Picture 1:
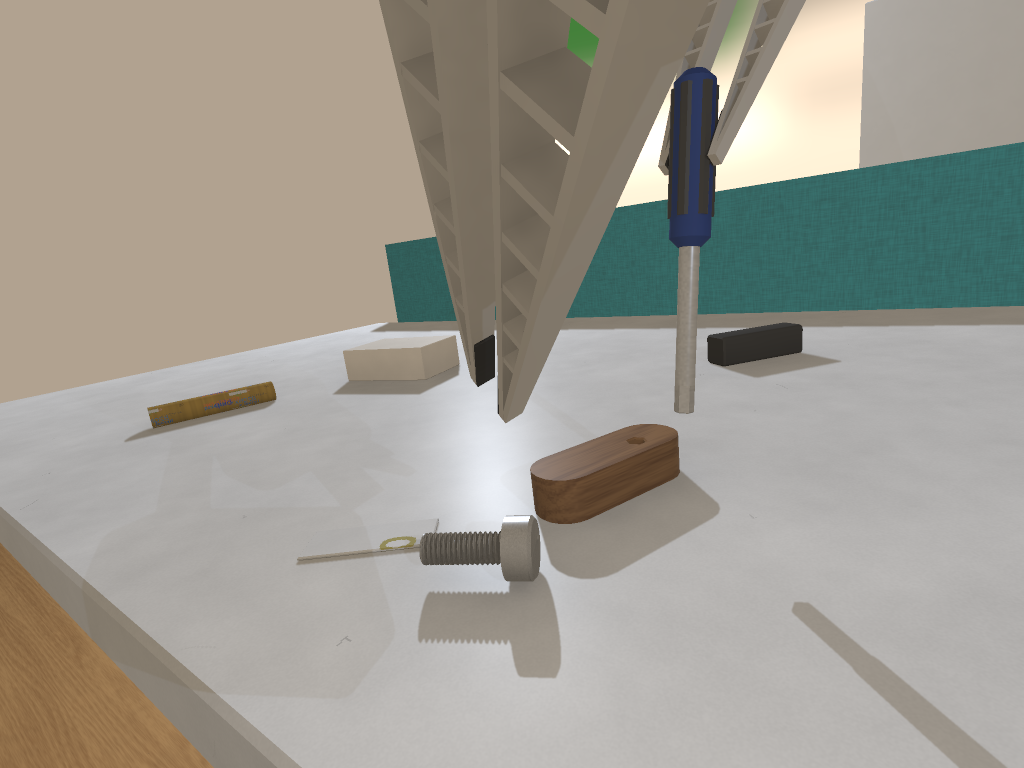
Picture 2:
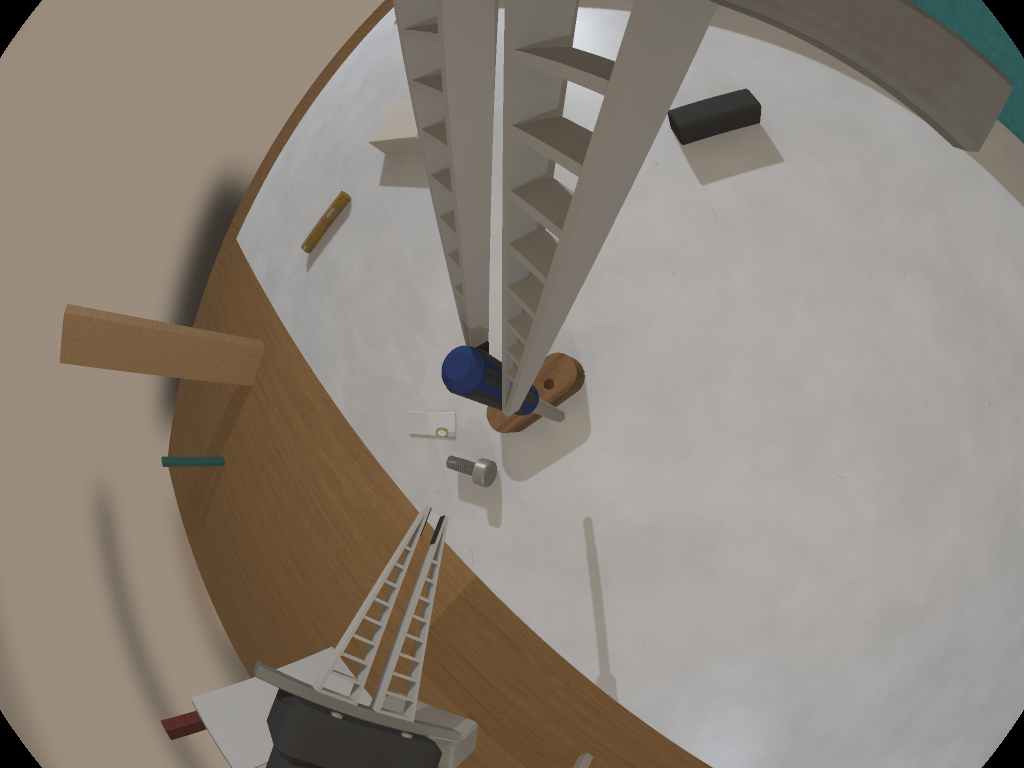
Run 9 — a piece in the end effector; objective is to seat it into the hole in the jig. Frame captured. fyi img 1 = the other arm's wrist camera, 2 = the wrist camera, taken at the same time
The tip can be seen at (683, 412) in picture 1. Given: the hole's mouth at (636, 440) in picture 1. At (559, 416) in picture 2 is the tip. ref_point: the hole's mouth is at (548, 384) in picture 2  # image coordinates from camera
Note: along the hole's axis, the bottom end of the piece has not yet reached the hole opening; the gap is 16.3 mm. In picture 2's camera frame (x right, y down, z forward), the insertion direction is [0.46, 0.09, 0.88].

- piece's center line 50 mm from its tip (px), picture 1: (688, 270)
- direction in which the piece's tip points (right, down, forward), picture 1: [0.01, 0.99, 0.13]
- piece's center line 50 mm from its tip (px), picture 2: (531, 402)
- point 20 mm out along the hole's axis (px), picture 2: (535, 381)
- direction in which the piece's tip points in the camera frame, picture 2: [0.36, 0.20, 0.91]
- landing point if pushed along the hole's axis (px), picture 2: (569, 416)
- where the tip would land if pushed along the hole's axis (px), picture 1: (685, 454)
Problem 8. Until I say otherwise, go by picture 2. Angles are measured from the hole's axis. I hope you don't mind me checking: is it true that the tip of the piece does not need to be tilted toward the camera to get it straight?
No
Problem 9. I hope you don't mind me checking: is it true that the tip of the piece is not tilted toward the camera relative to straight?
Yes
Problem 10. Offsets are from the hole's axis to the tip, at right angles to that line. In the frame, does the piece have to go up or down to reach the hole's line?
It has to go up in the frame.
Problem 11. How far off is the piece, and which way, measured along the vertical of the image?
17 mm toward the bottom
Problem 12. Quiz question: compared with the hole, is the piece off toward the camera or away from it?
Toward it
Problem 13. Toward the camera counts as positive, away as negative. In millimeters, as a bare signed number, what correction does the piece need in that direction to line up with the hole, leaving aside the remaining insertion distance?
-16
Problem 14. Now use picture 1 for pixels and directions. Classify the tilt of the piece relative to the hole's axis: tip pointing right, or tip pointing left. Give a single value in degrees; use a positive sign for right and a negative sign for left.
-4
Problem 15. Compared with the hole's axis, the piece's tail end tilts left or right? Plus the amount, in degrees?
right, 4°
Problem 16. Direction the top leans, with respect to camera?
Away from the camera.
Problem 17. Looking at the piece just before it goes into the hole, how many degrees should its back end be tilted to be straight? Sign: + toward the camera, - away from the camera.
+7°
